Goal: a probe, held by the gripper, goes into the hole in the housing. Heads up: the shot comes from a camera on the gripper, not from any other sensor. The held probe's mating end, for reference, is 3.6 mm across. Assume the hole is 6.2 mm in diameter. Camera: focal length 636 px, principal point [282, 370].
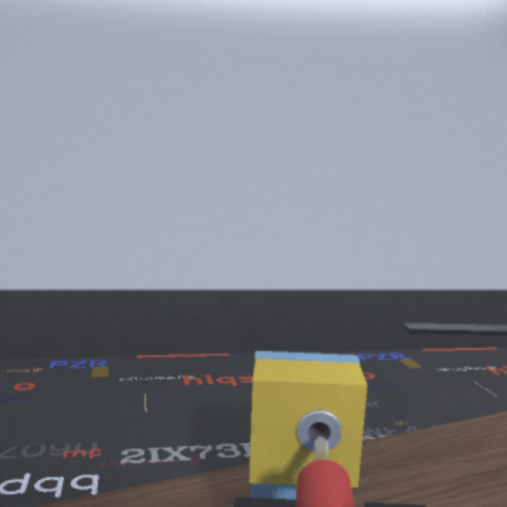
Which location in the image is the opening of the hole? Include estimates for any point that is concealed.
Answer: [319, 432]

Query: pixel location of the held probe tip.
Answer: [320, 436]

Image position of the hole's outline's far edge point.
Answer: [320, 442]

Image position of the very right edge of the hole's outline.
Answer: [330, 431]

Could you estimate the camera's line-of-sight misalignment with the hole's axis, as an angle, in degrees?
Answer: 24 degrees

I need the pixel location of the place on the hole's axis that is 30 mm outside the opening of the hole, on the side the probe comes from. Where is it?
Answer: [326, 485]

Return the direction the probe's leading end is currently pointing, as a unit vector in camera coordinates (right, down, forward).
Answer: [0.03, -0.29, 0.96]

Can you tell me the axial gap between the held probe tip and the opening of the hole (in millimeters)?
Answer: 4.6 mm

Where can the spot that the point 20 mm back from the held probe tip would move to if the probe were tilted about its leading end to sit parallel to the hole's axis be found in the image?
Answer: [325, 471]

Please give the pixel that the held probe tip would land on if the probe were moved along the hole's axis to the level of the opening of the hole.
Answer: [319, 429]

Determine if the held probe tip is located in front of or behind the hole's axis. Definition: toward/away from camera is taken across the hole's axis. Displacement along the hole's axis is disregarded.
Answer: In front

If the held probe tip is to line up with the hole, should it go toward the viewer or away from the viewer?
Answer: Away

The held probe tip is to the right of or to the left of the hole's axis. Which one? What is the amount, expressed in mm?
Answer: Right, 0.2 mm

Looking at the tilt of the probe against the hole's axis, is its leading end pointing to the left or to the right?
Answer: Right

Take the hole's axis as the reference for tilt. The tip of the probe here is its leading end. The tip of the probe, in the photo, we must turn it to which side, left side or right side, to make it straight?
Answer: left
